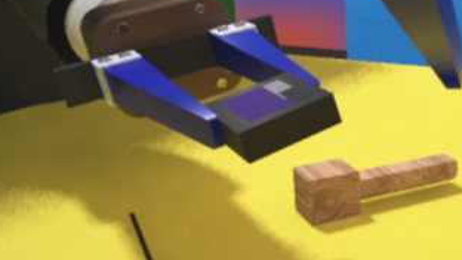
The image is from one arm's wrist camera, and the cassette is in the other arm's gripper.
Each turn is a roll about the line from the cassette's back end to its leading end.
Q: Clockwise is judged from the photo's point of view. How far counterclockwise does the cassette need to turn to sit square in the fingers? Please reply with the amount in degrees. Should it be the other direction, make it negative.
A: -4
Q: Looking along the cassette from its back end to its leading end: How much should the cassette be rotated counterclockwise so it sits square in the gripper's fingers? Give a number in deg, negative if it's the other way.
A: 4
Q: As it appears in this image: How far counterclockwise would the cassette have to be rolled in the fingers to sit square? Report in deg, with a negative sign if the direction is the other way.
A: -4
